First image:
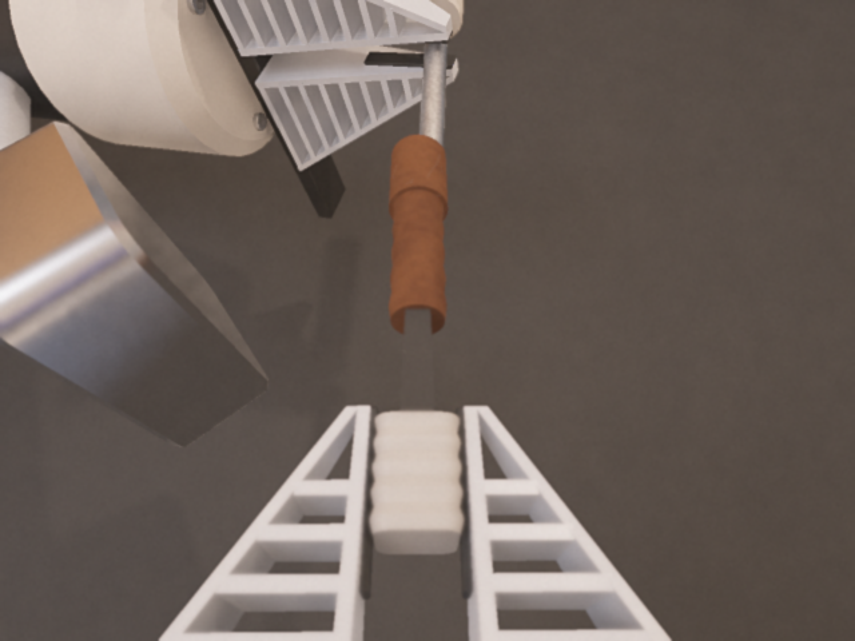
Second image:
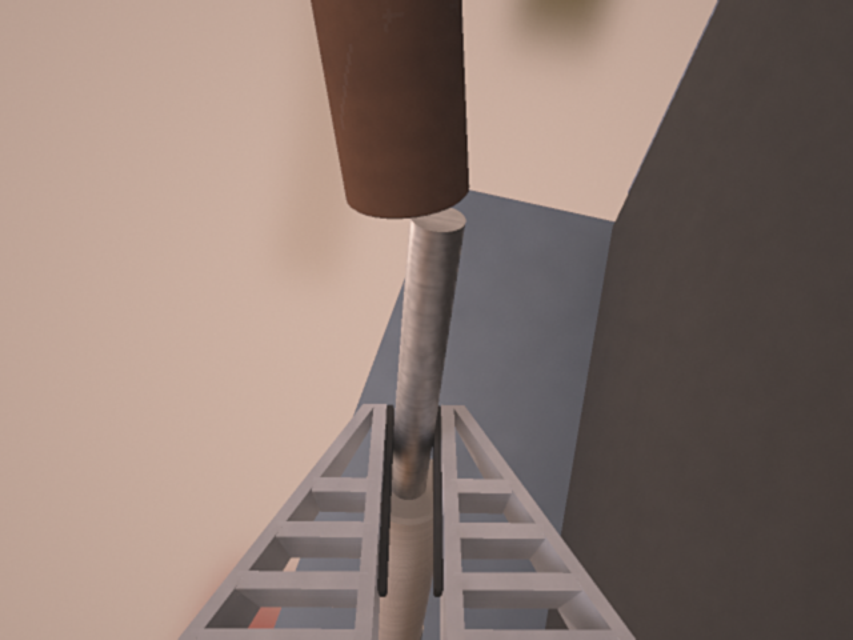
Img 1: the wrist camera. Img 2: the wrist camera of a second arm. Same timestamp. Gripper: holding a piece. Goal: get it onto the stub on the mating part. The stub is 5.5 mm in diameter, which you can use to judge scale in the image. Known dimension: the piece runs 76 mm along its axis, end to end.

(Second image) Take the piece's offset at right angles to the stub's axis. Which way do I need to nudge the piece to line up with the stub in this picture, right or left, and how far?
Right, 3.0 mm
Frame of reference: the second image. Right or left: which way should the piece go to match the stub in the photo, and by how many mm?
Right, 3.0 mm
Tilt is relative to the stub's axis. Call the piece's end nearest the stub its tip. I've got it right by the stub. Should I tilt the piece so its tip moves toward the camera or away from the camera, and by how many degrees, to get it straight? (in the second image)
Tip away from the camera, 3.9°
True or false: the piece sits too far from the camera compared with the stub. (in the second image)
False
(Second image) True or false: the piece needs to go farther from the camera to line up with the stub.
True
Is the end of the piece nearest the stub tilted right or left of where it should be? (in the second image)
right
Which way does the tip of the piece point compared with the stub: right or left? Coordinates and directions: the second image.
Right
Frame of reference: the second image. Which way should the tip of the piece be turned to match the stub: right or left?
Left
